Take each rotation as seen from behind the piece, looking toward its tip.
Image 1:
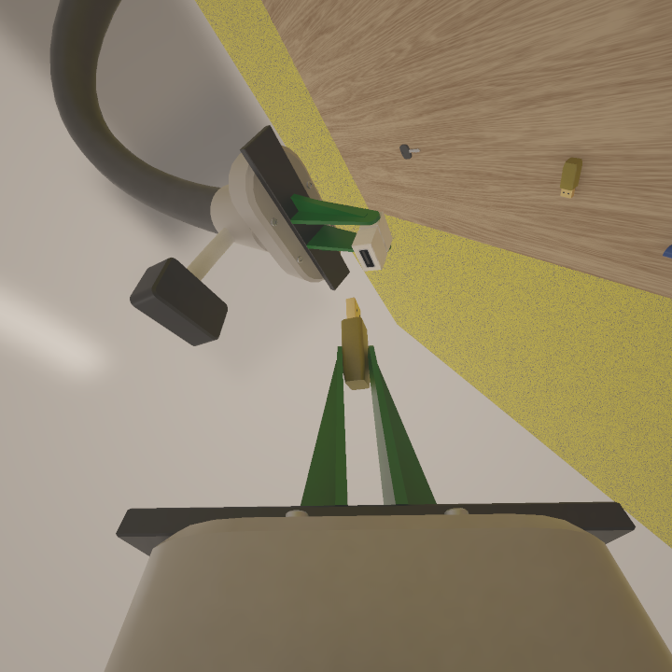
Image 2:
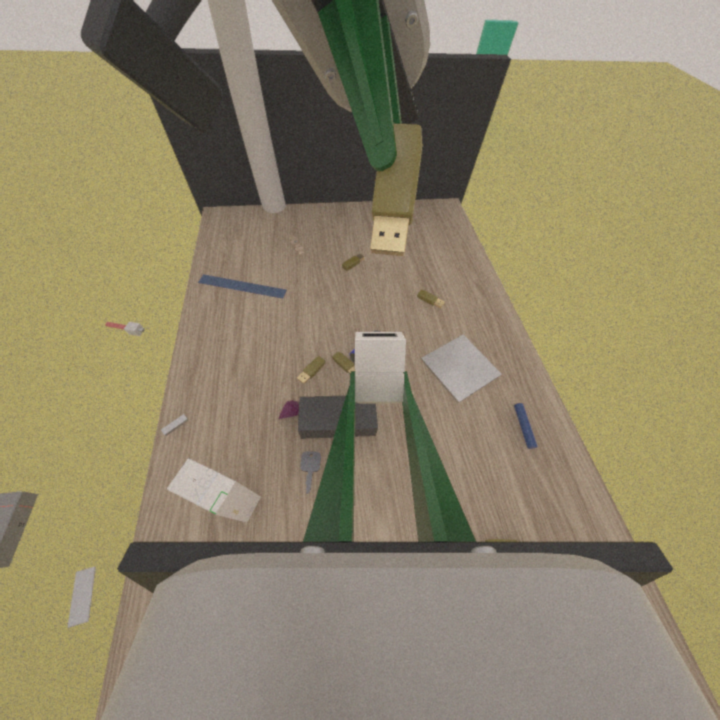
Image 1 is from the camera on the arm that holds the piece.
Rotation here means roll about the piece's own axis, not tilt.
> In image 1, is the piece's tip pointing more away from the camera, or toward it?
away

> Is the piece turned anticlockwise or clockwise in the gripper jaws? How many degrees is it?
17 degrees anticlockwise
